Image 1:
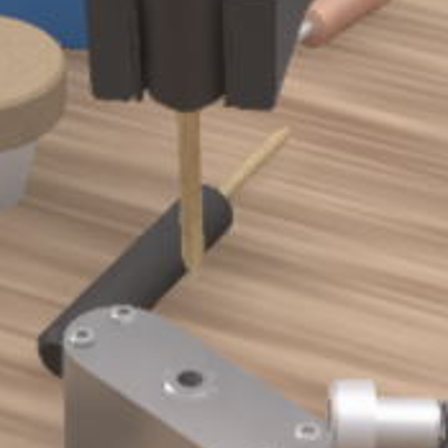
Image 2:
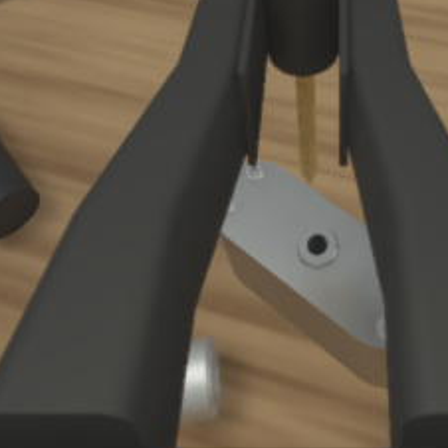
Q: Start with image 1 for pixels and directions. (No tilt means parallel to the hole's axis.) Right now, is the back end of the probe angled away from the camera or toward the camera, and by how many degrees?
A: Toward the camera, 7 degrees
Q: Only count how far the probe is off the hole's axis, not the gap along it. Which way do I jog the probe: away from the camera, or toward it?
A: away
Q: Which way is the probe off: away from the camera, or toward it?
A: toward
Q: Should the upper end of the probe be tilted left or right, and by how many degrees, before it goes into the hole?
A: Right, 3 degrees
